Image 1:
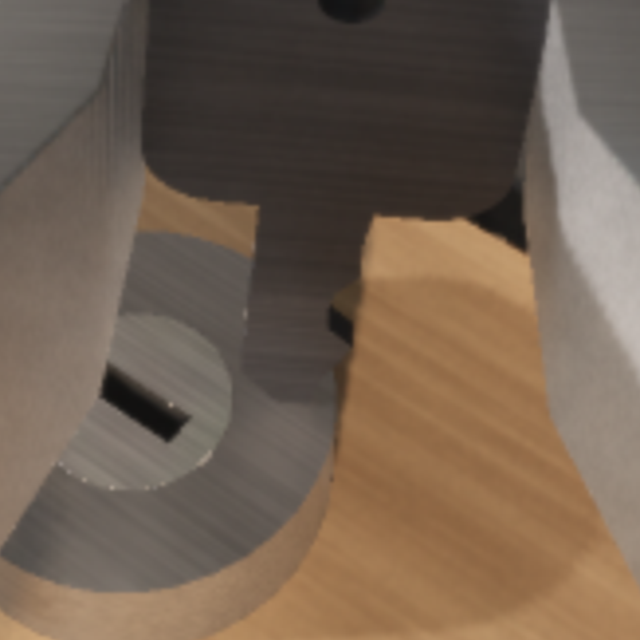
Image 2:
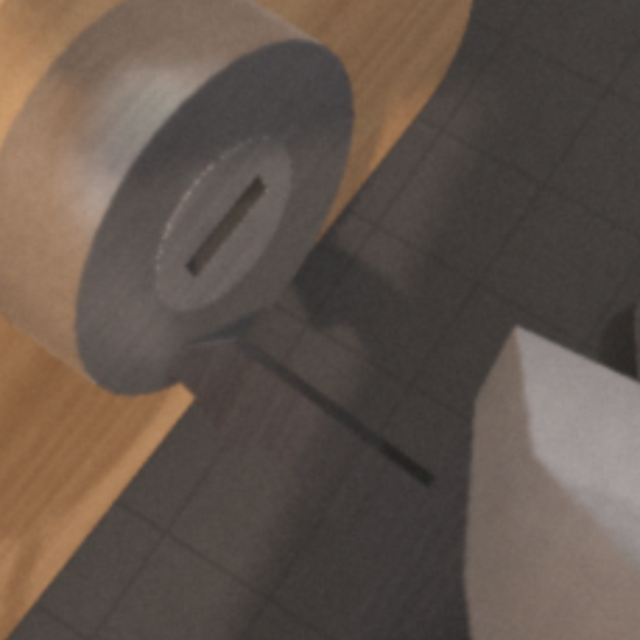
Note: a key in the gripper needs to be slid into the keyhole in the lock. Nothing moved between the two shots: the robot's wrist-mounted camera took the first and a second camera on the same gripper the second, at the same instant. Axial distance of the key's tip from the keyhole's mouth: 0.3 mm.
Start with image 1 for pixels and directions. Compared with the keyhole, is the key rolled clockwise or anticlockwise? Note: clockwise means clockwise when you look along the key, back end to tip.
Anticlockwise
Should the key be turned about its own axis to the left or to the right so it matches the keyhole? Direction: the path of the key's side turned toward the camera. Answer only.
Left
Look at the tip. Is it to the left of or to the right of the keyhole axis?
Right
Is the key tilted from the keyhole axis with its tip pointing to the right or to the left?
Left
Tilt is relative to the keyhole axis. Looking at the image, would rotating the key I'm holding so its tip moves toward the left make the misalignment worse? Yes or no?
Yes
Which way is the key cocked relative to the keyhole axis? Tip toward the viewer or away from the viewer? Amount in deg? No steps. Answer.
4 degrees toward
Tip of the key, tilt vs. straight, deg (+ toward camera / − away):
4°
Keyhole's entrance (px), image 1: [133, 399]
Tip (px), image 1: [293, 390]
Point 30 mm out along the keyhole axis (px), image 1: [115, 128]
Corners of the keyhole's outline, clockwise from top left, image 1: [99, 355], [192, 417], [169, 444], [75, 381]
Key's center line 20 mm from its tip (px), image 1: [320, 202]
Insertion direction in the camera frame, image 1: [-0.03, 0.73, 0.68]
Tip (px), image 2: [184, 358]
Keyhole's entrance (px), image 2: [226, 226]
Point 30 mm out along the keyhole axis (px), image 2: [578, 462]
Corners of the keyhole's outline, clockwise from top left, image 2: [258, 173], [267, 189], [195, 279], [183, 265]
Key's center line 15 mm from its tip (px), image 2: [344, 476]
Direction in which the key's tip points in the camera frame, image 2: [-0.80, -0.59, 0.11]
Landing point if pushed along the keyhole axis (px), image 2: [180, 356]
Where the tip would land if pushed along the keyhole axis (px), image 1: [293, 392]
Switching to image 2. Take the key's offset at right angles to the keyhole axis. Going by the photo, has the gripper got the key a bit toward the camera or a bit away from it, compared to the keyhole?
A bit away from the camera, 6 mm.
